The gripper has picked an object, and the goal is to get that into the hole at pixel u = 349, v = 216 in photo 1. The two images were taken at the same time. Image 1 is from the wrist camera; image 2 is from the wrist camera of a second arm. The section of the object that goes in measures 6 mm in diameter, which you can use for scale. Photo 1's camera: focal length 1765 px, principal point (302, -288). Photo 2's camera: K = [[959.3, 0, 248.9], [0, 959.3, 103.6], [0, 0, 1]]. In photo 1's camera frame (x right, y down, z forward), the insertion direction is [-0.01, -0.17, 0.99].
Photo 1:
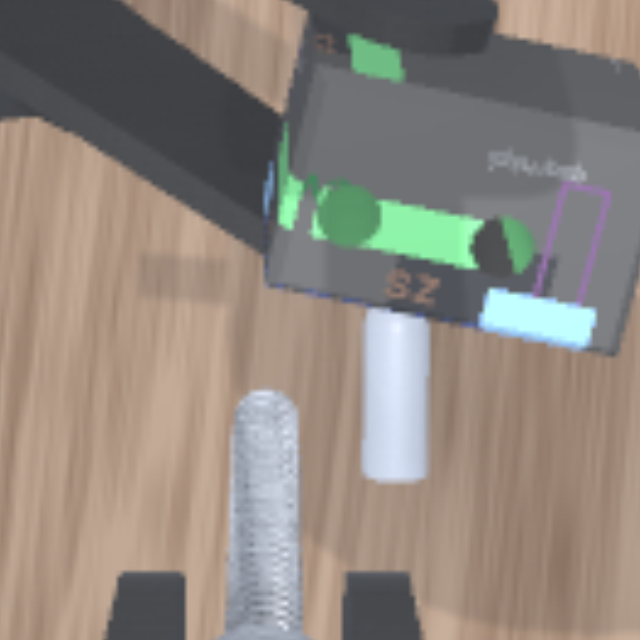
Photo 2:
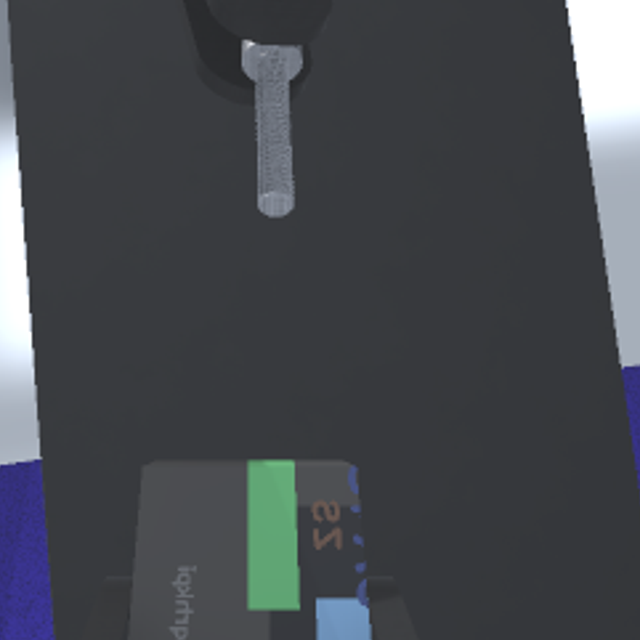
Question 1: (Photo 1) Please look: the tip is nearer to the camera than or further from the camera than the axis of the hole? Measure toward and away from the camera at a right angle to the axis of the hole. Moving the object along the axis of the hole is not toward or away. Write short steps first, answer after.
Photo 1: tip at (266, 416), hole at (349, 216)
Photo 2: tip at (275, 206), hole at (268, 481)
Let g be the gap along the axis, d the offset away from photo 1's camera, and s the offset to the right in photo 1
s ≈ -9.3 mm
In photo 1 it looks 16.9 mm out along the axis: 0.43 g + 0.9 d + 0.05 s = 16.9
In photo 2 it looks 41.5 mm out along the axis: 0.9 g - 0.12 d - 0.41 s = 41.5
Solving: g = 41.8 mm, d = -0.7 mm
Final answer: nearer

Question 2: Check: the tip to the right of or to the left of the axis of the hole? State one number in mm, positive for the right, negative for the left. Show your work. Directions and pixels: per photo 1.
Tip at (266, 416), hole at (349, 216)
Gap along the axis ≈ 41.6 mm
Pushed straight in, it lands at (268, 213)
Its miss has a component of 81.0 px to the left
Scale that way ≈ 8.71 px/mm
Offset = 81.0 / 8.71 = 9.3 mm
Final answer: -9.3

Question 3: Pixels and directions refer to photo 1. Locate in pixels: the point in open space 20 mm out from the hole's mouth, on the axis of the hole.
(357, 302)

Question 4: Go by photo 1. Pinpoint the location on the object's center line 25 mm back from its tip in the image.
(264, 598)

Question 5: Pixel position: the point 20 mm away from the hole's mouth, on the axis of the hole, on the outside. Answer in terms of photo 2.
(266, 353)

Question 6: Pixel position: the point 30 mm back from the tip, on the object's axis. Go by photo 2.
(272, 82)

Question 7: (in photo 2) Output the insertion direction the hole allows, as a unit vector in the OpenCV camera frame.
[0.00, 0.68, -0.73]

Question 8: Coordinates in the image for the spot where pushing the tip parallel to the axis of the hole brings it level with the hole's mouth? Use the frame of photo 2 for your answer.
(282, 449)

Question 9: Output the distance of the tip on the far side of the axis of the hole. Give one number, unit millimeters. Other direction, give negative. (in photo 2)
-9.1

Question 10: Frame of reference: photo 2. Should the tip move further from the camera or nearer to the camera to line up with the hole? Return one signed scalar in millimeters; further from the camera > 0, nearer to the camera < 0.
9.1
